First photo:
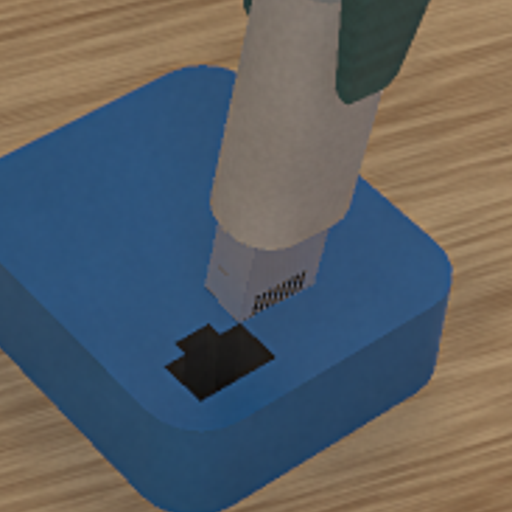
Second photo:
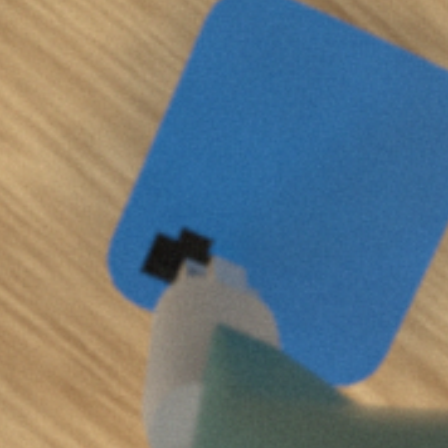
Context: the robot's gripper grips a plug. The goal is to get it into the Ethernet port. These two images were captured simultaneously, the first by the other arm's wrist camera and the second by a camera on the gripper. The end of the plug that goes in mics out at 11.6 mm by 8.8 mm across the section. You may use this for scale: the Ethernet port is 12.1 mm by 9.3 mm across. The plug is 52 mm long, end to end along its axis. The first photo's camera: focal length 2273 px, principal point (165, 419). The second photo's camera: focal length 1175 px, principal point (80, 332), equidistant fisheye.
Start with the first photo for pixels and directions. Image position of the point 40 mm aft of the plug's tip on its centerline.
(318, 45)

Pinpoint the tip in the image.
(258, 286)

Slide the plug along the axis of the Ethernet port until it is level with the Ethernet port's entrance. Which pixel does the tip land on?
(252, 345)

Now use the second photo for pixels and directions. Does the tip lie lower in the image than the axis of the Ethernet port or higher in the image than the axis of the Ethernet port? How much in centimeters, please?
lower, 0.22 cm

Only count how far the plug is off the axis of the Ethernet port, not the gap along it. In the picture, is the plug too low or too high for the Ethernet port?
It's too low in the picture.

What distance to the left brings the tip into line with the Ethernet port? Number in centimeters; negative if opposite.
0.44

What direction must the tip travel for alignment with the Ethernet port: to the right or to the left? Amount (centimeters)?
left, 0.44 cm

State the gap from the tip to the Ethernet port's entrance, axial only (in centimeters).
1.08 cm

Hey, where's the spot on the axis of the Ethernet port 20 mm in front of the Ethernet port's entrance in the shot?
(183, 290)

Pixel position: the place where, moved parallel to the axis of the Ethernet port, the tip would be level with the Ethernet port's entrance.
(211, 280)

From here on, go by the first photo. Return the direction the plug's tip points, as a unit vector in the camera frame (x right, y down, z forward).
[-0.13, 0.59, 0.80]

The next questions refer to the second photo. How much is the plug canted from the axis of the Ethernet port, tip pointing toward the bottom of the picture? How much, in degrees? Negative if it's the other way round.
-6

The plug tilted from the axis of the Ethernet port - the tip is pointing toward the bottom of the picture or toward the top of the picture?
up

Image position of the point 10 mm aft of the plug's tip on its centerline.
(214, 315)

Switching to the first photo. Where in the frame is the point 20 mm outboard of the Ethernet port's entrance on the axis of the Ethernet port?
(230, 247)

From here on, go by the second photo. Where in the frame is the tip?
(213, 294)

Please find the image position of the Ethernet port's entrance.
(183, 266)

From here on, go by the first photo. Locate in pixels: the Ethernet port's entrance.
(220, 361)

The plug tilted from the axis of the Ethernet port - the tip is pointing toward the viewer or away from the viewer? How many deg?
away, 3 deg

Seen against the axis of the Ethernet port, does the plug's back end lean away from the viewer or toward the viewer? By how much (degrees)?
toward, 3 deg
